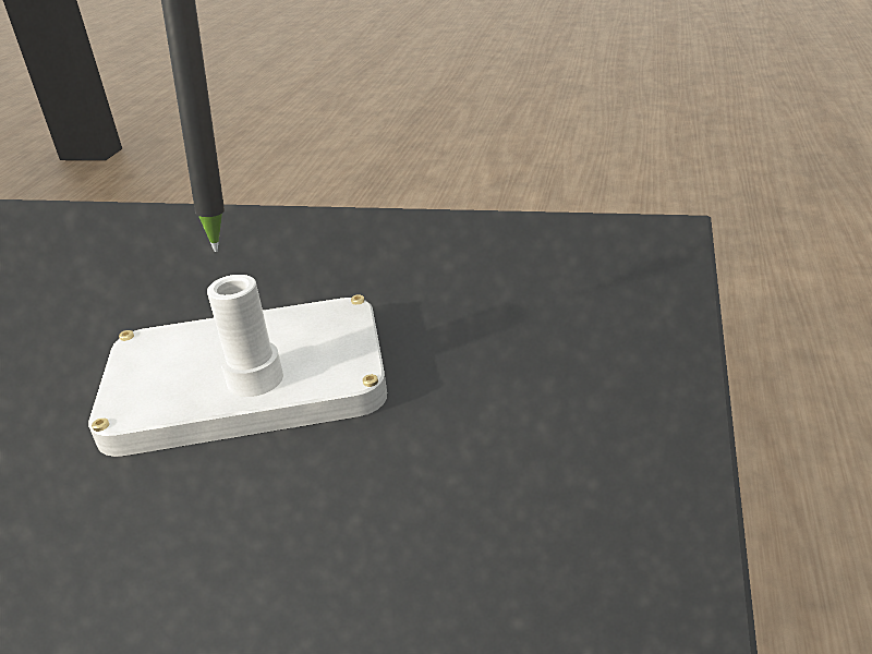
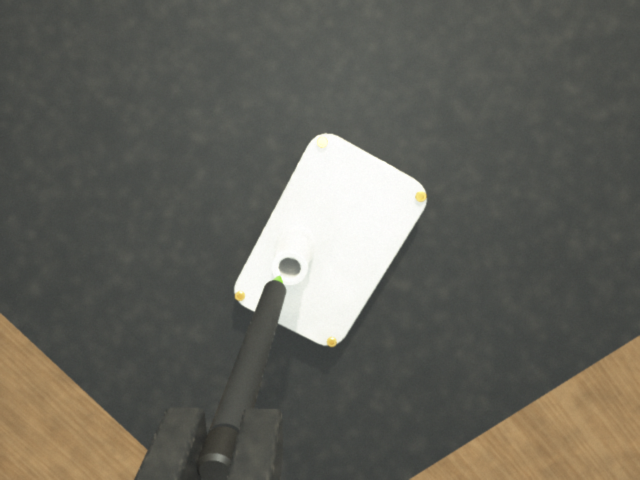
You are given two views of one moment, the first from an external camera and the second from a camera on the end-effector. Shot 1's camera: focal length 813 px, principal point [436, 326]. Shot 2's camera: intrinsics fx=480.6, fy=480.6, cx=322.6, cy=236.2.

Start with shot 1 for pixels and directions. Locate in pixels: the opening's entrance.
[231, 285]
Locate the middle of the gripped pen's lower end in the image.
[215, 251]
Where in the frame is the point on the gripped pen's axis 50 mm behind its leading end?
[193, 99]
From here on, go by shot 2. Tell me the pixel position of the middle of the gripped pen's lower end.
[280, 274]
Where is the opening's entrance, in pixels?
[289, 268]
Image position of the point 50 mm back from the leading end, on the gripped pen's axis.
[258, 341]
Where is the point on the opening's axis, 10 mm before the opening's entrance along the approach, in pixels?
[287, 276]
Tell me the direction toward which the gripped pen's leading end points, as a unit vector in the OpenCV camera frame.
[0.06, -0.36, 0.93]
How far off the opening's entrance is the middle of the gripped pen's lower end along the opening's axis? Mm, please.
15.4 mm
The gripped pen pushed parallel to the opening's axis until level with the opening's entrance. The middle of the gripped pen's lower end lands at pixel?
[283, 262]
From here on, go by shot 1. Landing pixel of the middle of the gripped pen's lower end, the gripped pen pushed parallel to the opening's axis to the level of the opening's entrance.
[226, 291]
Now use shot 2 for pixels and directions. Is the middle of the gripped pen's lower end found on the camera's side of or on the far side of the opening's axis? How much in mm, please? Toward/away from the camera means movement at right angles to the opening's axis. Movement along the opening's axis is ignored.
Camera's side, 2.2 mm
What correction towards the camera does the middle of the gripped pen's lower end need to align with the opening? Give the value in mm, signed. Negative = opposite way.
-2.2
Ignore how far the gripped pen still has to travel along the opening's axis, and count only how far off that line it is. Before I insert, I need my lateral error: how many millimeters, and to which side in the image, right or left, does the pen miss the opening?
3.1 mm, left
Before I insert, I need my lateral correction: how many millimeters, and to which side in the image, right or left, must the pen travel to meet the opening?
3.1 mm, right
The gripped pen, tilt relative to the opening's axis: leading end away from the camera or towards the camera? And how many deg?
Towards, 5.4 deg
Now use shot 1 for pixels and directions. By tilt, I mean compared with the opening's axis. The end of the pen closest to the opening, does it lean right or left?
It leans left.
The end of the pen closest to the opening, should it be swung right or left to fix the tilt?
It should be swung right.
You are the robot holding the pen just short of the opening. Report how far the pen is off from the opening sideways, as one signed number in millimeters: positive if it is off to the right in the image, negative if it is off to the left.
-2.0 mm
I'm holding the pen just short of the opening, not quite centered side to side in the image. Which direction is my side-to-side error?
Leftward.
